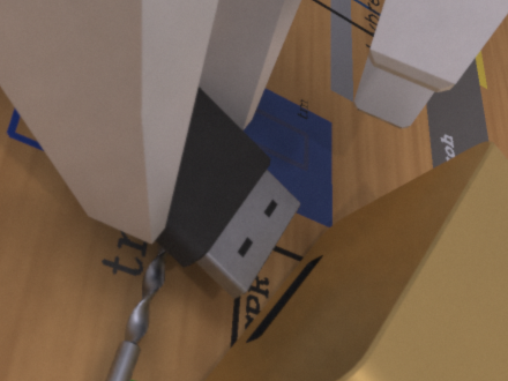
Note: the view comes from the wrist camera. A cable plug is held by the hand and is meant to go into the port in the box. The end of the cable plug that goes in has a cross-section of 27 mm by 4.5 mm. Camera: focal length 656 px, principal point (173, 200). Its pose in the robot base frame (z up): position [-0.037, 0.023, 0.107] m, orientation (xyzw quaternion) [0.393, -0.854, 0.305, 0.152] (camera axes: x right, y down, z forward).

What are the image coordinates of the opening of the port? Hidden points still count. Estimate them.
(286, 296)
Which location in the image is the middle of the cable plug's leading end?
(269, 249)
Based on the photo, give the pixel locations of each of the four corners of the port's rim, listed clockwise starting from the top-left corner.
(308, 261), (325, 253), (259, 337), (243, 344)
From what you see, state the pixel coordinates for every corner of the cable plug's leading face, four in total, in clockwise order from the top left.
(288, 211), (302, 202), (246, 293), (232, 300)
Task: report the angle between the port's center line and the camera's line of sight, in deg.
76
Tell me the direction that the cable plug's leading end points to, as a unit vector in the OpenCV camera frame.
[0.71, 0.69, 0.10]
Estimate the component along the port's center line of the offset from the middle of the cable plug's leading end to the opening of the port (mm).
10.1
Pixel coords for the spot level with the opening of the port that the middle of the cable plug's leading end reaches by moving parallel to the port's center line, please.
(302, 288)
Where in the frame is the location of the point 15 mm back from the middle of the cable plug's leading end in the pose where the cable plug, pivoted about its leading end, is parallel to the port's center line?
(219, 189)
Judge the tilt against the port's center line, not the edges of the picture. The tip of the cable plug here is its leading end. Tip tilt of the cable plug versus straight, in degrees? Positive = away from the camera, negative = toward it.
+5°
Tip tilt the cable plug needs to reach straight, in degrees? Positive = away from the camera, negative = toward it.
-5°
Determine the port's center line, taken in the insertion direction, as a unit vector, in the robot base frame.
[-1.00, 0.00, 0.00]
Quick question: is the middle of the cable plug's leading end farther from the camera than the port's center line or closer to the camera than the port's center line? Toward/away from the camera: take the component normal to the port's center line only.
Closer
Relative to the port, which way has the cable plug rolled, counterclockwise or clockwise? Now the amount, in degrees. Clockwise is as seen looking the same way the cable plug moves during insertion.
0 degrees
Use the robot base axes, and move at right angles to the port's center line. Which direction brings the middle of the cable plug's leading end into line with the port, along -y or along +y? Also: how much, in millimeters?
0.3 mm +y
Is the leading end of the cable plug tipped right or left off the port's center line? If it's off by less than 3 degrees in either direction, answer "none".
Right
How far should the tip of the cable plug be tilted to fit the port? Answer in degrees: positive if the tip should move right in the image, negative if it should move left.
-5°
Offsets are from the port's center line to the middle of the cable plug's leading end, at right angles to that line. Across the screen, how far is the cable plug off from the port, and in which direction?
3.5 mm to the right
